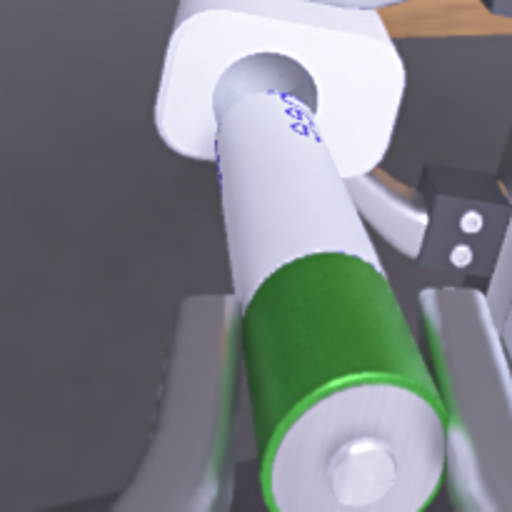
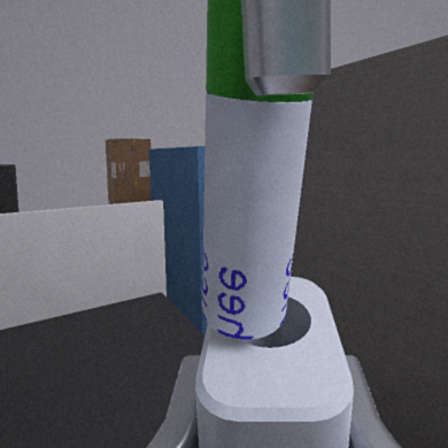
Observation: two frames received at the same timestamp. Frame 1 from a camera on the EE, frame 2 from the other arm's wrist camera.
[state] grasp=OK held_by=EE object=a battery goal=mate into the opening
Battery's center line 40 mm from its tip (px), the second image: [256, 129]

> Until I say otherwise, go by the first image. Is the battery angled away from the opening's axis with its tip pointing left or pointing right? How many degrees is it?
Left, 6.0°

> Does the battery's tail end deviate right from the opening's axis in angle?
Yes
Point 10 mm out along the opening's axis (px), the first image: [267, 129]
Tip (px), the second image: [244, 308]
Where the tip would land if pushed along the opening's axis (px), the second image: [244, 321]
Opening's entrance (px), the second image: [269, 317]
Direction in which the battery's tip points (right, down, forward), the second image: [-0.07, 0.93, 0.35]

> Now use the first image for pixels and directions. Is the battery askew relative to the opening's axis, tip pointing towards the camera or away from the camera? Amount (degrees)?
Away, 2.6°

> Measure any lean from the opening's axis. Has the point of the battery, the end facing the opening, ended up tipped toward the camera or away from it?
Away from it
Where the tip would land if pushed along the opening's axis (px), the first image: [266, 130]
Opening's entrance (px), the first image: [265, 101]
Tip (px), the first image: [267, 139]
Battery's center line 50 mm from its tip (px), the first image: [326, 346]
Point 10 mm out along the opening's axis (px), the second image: [269, 278]

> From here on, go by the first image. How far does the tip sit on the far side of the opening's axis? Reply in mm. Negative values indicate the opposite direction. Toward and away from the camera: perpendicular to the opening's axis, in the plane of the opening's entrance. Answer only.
5.7
